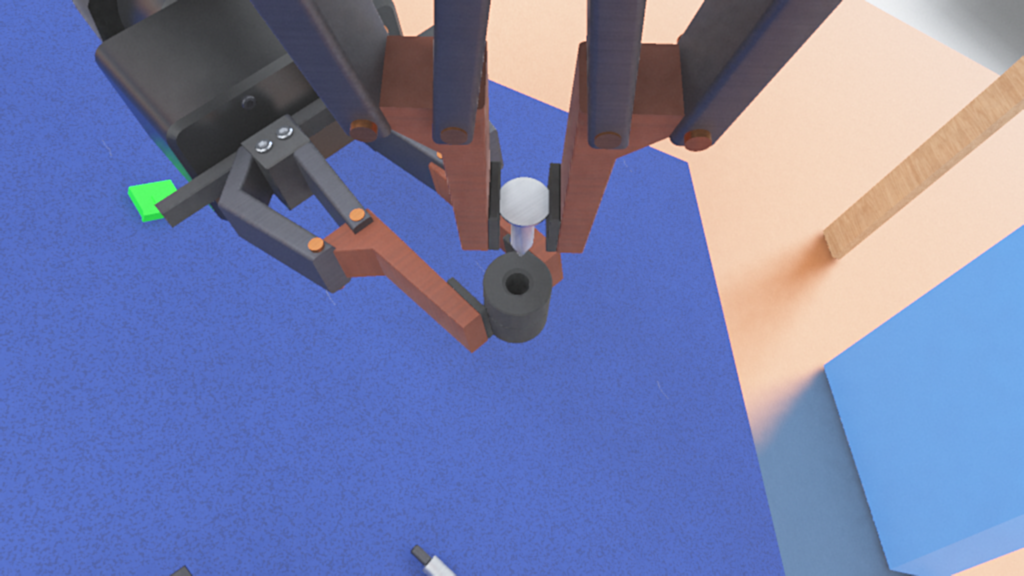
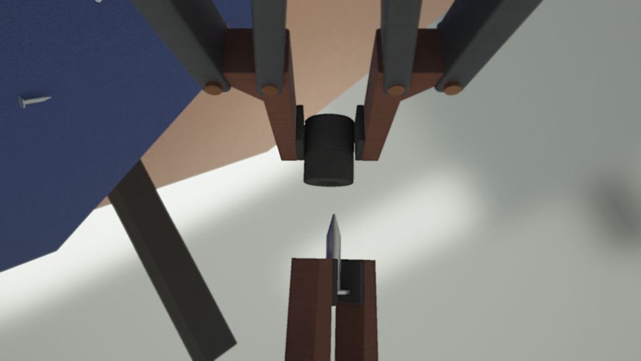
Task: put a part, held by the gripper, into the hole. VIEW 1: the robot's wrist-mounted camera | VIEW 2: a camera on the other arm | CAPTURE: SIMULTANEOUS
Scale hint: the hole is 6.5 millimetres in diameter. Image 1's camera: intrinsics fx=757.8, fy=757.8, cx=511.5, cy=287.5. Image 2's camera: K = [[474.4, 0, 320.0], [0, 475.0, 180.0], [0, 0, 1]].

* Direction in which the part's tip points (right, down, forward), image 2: [0.02, -0.99, 0.17]
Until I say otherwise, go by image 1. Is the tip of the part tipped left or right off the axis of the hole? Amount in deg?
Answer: 0°
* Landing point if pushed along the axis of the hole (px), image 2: [334, 182]
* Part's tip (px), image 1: [520, 255]
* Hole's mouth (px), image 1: [517, 282]
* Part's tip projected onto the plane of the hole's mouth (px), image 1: [519, 273]
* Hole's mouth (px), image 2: [328, 183]
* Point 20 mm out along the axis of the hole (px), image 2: [327, 237]
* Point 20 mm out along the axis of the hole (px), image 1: [519, 250]
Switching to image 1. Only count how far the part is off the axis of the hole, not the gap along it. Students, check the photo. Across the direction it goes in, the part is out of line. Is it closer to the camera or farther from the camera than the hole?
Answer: Farther
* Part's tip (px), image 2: [334, 213]
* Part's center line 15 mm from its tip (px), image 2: [333, 255]
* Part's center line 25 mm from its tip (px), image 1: [524, 207]
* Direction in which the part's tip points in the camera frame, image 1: [-0.02, 0.38, 0.92]
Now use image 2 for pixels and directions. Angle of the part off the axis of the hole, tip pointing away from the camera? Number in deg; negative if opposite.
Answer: 0
